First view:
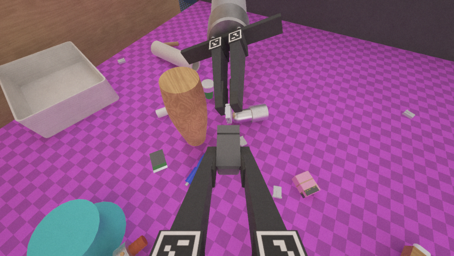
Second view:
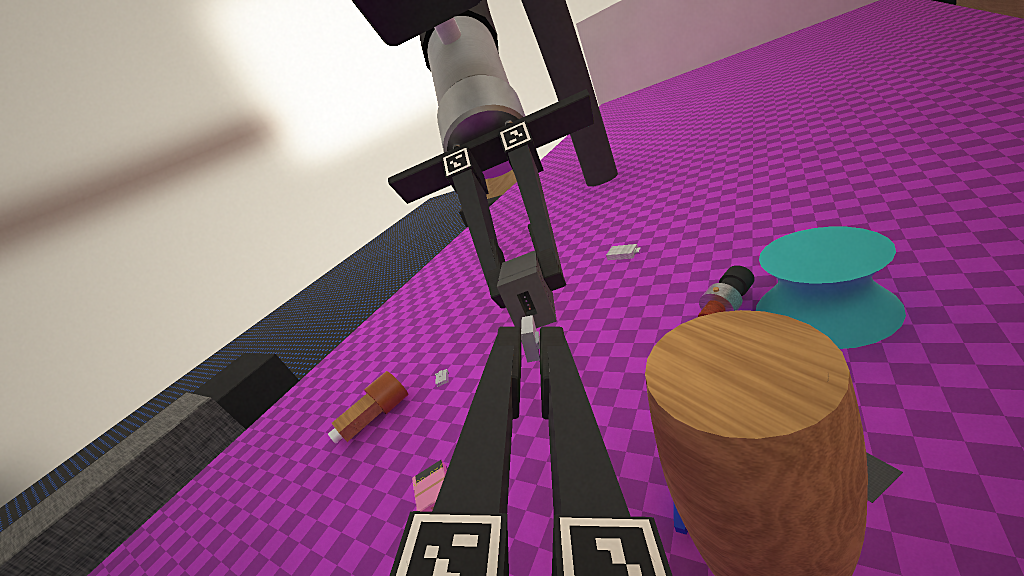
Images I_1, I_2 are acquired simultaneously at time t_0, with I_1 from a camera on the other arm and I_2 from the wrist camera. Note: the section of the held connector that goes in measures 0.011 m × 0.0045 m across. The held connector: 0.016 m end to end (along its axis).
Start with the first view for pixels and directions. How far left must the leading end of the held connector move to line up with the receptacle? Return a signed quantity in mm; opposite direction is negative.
0

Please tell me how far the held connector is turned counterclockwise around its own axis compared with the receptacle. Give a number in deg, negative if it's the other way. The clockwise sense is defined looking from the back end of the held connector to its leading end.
-8.6

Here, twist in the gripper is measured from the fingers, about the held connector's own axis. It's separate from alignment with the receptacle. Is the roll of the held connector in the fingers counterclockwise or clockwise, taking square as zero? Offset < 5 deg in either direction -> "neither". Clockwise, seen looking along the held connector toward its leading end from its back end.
counterclockwise

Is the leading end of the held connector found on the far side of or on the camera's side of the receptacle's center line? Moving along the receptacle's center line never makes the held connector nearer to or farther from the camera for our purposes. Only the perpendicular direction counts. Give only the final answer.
far side

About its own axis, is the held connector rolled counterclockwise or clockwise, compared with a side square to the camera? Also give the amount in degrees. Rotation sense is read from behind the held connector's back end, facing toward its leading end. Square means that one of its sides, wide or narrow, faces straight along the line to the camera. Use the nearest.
Can't tell exactly from this view: probably between 25.0 deg clockwise and 16.0 deg counterclockwise. A closer look or another angle would help.
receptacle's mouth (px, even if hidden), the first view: (228, 131)
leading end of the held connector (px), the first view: (228, 120)
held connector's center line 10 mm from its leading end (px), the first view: (228, 112)
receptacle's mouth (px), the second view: (527, 304)
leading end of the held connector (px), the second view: (530, 327)
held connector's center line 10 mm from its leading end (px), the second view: (530, 340)
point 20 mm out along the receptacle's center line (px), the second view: (526, 324)
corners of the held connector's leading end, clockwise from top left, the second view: (521, 317), (532, 314), (538, 338), (527, 340)
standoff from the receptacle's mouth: 14 mm
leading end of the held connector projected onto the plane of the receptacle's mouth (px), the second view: (530, 313)
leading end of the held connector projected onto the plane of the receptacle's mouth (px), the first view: (228, 133)
